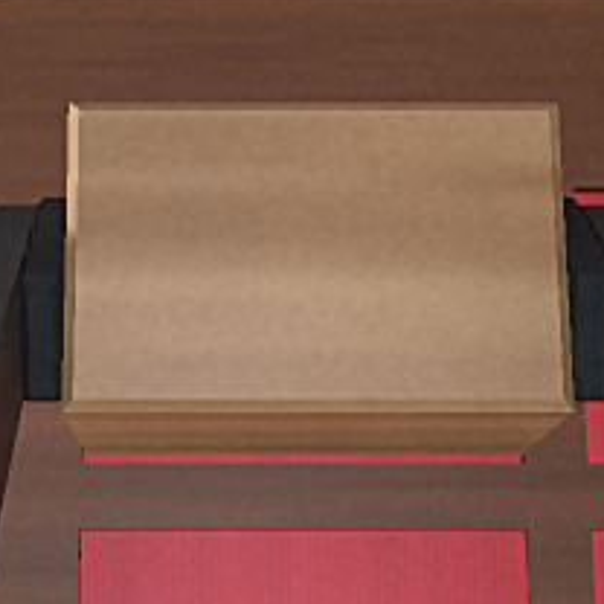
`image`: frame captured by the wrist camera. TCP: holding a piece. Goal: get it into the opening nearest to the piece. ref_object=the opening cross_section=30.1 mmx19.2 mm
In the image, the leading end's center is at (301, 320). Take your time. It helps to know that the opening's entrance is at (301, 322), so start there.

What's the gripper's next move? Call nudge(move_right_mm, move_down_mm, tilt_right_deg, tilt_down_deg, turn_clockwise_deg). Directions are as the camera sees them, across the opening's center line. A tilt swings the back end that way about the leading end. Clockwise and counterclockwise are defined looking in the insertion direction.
nudge(0.0, 0.1, 0, 0, 0)

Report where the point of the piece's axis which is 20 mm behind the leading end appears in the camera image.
(313, 262)

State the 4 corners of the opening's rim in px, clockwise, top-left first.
(86, 187), (512, 187), (525, 463), (80, 463)

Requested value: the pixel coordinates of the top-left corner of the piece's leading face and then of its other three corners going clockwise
(100, 199), (498, 199), (509, 445), (96, 445)

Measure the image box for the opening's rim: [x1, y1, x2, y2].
[80, 187, 525, 463]

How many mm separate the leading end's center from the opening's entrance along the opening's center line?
Hard to tell when looking along the axis: about 0 to 9 mm. A look from the side would help.

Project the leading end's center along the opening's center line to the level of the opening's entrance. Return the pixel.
(301, 320)

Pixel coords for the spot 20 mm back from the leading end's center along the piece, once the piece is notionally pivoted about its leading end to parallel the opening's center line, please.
(314, 262)
